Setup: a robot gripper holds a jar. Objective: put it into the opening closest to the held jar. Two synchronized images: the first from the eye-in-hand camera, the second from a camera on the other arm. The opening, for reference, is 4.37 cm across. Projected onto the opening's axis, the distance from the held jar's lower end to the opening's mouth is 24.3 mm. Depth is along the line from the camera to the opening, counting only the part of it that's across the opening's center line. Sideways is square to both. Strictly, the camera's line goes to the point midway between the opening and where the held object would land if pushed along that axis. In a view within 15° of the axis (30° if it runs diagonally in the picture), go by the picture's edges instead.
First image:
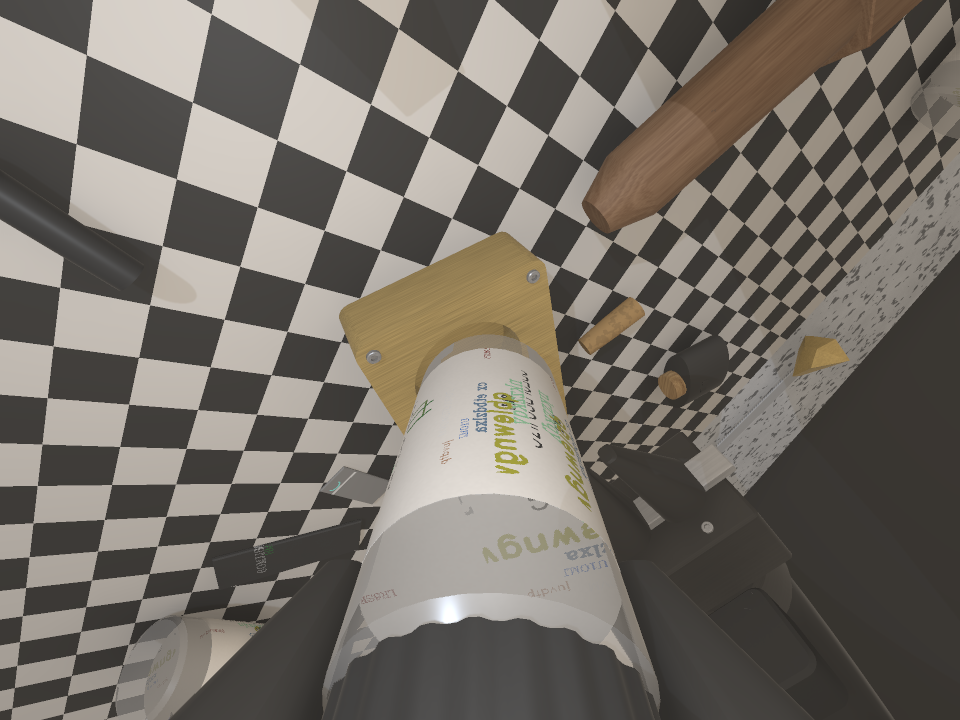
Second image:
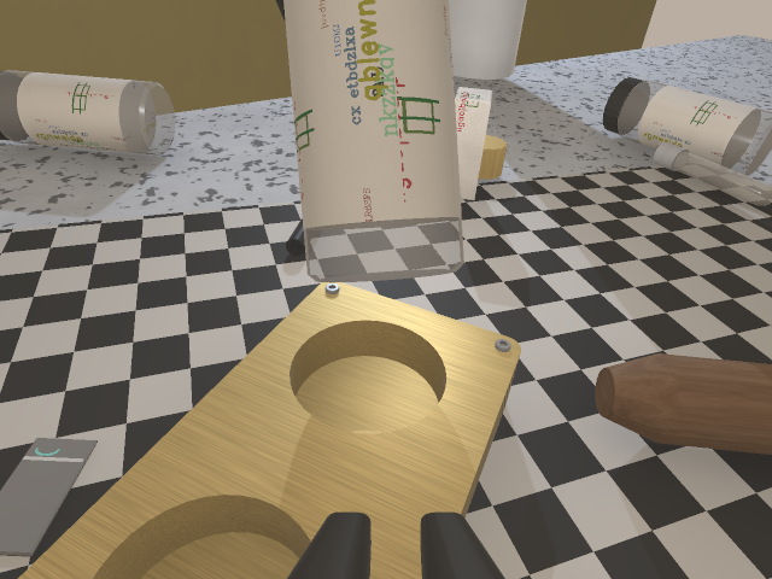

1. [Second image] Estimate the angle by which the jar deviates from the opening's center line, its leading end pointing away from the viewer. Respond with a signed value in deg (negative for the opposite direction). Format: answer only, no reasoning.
-31

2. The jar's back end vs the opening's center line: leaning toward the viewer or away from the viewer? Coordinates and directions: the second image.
away

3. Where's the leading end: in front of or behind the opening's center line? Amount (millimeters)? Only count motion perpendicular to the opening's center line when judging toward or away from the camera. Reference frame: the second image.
behind, 12.0 mm

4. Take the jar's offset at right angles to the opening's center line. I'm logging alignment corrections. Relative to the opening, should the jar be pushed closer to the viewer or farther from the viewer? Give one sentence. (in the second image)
It should be pushed closer to the viewer.

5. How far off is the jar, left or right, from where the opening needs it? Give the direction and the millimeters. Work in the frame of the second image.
3.3 mm right

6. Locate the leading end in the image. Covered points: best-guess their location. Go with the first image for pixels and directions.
(488, 396)

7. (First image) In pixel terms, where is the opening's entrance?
(470, 372)

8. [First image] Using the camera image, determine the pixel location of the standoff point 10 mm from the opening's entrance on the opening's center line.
(482, 389)

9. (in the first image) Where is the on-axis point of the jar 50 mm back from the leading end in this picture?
(488, 502)

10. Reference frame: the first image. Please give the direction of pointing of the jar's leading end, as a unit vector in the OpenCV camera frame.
[0.01, -0.39, 0.92]

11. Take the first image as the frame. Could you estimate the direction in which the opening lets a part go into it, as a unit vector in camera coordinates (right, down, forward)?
[-0.43, -0.60, 0.68]

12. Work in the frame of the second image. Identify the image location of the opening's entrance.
(368, 370)

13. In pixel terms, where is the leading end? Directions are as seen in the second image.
(386, 275)

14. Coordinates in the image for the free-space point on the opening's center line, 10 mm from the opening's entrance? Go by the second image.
(370, 343)

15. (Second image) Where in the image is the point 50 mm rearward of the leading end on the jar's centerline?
(372, 85)

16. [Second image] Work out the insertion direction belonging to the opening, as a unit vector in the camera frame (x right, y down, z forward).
[-0.05, 0.81, 0.59]

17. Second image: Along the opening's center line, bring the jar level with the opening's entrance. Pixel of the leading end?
(381, 342)

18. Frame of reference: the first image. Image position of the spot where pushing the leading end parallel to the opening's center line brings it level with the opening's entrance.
(457, 351)

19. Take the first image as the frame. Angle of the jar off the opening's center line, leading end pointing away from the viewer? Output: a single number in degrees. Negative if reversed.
29

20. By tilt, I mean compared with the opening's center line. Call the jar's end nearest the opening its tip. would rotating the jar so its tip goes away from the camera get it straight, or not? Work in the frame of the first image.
no
